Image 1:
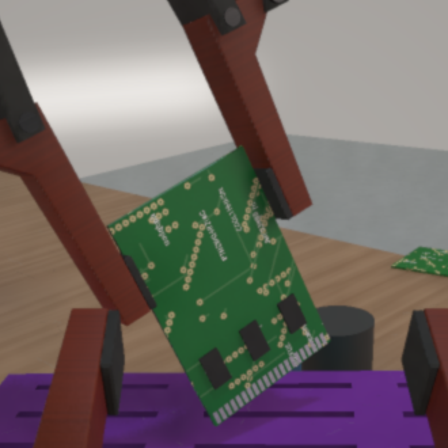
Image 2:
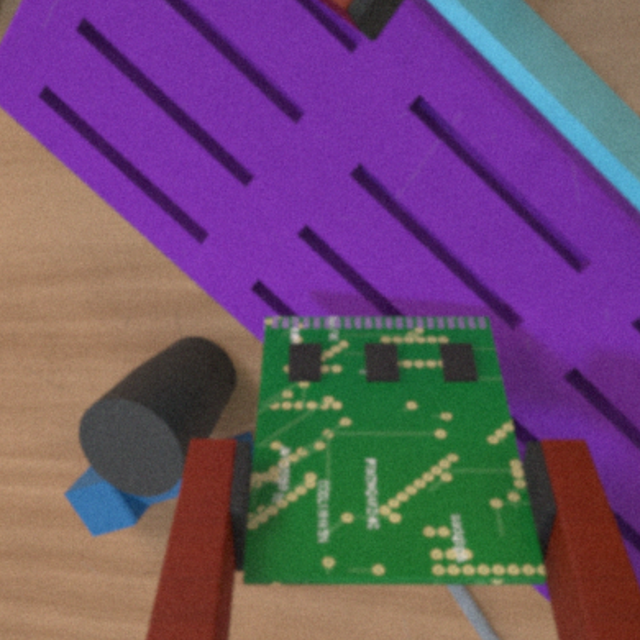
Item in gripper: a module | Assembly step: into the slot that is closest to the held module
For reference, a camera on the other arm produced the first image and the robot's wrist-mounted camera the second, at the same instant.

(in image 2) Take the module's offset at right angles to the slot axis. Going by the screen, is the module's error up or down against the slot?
The error is up on the screen.
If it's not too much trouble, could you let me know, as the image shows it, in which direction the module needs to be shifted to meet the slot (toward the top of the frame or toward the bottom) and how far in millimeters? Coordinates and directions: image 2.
Toward the bottom of the frame, 2.7 mm
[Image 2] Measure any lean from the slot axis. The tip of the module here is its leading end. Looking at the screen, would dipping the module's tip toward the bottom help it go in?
Yes
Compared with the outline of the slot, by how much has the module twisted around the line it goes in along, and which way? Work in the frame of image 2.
Anticlockwise, 37.6°.
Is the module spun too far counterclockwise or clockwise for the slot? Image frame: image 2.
Counterclockwise
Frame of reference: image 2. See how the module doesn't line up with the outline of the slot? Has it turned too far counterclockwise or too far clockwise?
counterclockwise
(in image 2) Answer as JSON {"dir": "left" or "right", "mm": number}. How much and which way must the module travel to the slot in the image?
{"dir": "left", "mm": 2.4}
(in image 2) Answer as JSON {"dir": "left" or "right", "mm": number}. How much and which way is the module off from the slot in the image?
{"dir": "right", "mm": 2.4}
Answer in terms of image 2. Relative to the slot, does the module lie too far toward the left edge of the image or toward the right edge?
It lies too far toward the right edge.
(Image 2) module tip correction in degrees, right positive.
17.7
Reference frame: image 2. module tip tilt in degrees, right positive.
-17.7
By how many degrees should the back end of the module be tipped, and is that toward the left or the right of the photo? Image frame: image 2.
17.7°, toward the left.
